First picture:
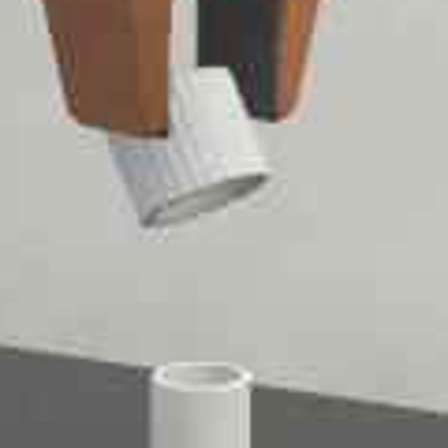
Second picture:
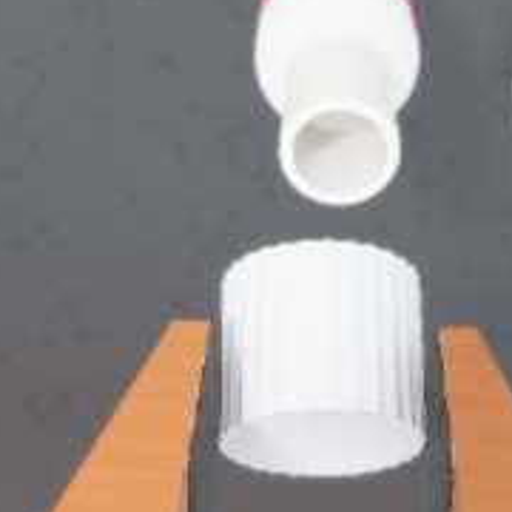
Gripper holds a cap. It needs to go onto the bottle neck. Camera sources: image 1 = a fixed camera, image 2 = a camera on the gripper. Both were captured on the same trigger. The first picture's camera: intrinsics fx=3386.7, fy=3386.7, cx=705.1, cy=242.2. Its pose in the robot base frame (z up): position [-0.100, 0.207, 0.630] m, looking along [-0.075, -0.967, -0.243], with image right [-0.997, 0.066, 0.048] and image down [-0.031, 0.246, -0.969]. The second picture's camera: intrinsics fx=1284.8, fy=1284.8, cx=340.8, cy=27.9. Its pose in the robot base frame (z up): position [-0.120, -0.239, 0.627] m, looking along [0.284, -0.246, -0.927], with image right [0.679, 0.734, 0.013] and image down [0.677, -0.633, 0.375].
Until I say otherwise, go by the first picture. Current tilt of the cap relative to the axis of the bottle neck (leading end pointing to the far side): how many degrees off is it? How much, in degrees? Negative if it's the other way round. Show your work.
If it were straight, the cap would be seen about 76° from end-on
It's seen about 100° from end-on
Its rear end leans 100 - 76 = 24° to the far side, so its leading end points to the near side
Answer: -24
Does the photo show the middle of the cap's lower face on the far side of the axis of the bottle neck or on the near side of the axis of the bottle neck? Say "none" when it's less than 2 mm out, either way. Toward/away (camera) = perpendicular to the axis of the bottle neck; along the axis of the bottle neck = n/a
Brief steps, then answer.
The first picture: leading end at (205, 200), bottle neck at (201, 374)
The second picture: leading end at (321, 284), bottle neck at (339, 152)
Let g be the gap along the axis, d the offset away from the first picture's camera, and s the offset to the right in the first picture
s ≈ 0.3 mm
In the first picture it looks 26.3 mm out along the axis: 0.96 g + 0.29 d = 26.3
In the second picture it looks -2.3 mm across the axis (right is positive): -0.7 d - 0.72 s = -2.3
Solving: g = 26.5 mm, d = 3.0 mm
Answer: Far side
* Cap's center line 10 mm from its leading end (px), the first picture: (181, 139)
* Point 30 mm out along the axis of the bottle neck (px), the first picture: (203, 182)
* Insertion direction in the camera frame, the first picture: [-0.05, 0.97, 0.24]
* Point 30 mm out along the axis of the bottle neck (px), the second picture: (343, 286)
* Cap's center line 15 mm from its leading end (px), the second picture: (322, 422)
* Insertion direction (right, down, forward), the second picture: [-0.01, -0.38, 0.93]
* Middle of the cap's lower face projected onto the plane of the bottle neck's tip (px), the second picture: (321, 167)
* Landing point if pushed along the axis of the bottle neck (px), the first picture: (203, 369)
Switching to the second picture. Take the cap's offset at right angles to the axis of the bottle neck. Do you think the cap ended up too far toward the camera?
No
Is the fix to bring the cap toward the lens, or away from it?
Toward the lens, 2.0 mm.
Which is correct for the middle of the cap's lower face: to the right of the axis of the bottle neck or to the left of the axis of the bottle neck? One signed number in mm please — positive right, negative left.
-2.3
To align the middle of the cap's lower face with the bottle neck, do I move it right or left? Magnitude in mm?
Right, 2.3 mm
